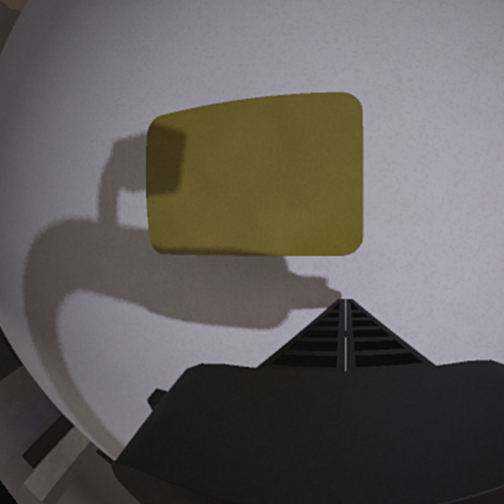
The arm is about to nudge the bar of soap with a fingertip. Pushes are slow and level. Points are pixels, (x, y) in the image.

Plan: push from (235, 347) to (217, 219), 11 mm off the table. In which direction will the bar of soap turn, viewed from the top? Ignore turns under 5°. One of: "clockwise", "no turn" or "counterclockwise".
clockwise

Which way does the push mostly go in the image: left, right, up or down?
up
